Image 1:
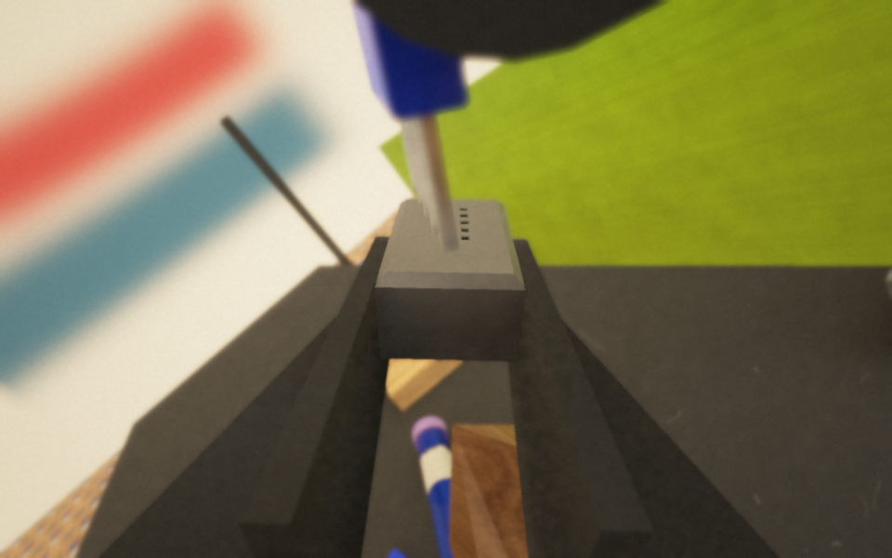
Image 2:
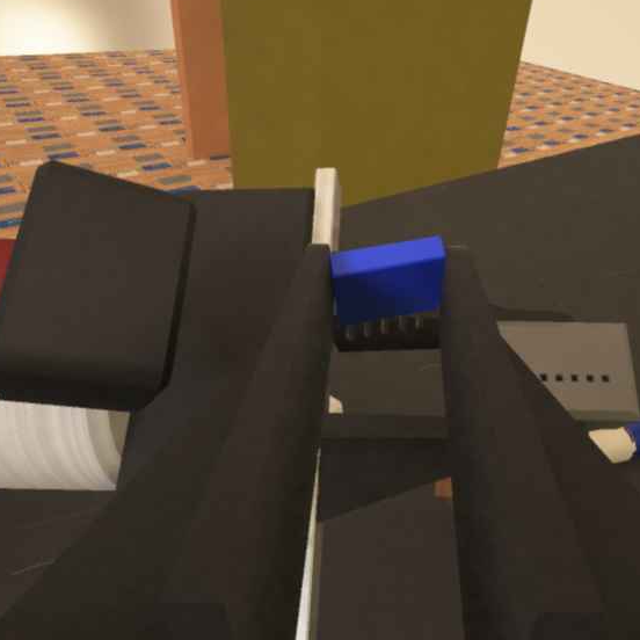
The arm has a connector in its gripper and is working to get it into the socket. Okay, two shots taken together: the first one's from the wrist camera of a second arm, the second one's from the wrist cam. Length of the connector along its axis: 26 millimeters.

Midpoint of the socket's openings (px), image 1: (464, 222)
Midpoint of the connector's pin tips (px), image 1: (432, 215)
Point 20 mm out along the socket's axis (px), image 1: (468, 111)
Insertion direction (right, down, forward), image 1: [-0.01, 0.86, 0.51]
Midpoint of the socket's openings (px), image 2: (574, 378)
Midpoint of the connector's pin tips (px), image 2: (385, 331)
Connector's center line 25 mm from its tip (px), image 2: (387, 258)
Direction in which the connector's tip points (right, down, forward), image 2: [-0.01, 0.53, 0.85]
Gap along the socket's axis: 19 mm
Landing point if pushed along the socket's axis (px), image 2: (384, 356)
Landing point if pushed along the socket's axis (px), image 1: (433, 382)
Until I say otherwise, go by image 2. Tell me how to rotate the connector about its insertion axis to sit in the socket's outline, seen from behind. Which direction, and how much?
Clockwise, 13 degrees
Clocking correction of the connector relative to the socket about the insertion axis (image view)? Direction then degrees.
CW 13 deg
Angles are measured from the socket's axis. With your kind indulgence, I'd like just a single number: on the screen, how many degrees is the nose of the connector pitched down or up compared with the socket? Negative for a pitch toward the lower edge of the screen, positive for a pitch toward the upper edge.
-10°
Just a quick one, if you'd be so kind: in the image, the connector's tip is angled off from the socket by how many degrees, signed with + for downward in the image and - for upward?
+10°
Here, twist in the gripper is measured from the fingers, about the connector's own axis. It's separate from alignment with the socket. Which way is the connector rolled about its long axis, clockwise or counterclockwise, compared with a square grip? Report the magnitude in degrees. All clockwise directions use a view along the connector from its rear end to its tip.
Counterclockwise, 13°
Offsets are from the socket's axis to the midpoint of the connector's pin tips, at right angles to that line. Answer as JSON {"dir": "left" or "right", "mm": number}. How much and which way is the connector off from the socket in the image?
{"dir": "left", "mm": 43}
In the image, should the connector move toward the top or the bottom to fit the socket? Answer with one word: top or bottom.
bottom
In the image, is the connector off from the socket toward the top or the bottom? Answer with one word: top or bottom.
top
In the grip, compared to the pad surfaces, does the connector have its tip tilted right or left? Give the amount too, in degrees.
0°
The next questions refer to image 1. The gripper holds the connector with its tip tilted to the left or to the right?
The tip is tilted to the right.
